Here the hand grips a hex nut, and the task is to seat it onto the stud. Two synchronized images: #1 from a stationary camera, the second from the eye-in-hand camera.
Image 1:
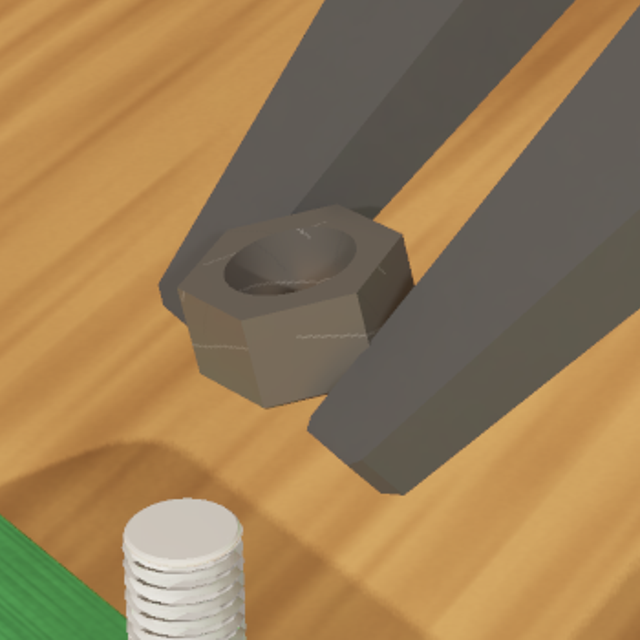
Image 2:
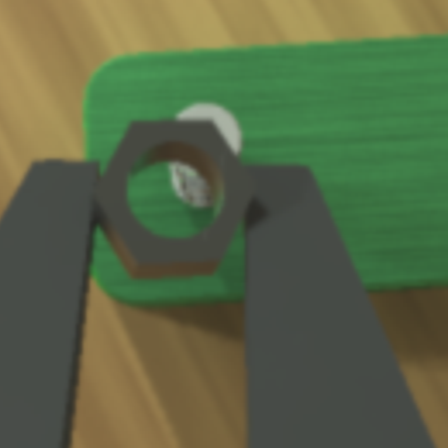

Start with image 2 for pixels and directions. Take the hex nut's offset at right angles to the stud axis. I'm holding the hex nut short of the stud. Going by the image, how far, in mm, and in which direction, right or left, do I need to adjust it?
3.5 mm, right
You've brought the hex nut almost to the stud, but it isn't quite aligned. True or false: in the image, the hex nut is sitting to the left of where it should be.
True
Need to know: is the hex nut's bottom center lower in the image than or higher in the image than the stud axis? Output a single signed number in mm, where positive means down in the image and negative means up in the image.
8.2
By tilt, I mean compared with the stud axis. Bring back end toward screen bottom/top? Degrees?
Toward screen bottom, 9°
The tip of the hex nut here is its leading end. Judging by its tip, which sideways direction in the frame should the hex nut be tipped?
Right
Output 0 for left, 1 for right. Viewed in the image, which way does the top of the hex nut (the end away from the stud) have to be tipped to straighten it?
0
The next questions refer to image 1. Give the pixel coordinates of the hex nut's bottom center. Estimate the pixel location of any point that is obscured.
x=312, y=350
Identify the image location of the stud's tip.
x=182, y=528
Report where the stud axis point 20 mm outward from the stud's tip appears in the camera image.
x=170, y=265
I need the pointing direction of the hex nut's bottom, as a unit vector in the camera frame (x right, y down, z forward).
[0.16, 0.88, 0.45]
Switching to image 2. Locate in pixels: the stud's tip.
x=205, y=140
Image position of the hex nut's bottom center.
x=168, y=208
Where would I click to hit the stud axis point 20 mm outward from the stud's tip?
x=207, y=107
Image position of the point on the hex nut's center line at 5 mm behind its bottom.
x=173, y=194
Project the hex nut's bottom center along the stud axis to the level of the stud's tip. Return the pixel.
x=170, y=220
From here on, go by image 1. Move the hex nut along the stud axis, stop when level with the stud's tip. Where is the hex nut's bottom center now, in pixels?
x=316, y=513
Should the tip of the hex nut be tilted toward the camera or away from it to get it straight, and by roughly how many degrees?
Away from the camera, 2°
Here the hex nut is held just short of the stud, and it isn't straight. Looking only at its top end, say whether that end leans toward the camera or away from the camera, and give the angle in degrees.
Away from the camera, 2°
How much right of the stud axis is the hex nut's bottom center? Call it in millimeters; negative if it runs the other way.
8.9
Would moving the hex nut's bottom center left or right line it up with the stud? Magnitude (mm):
8.9 mm left
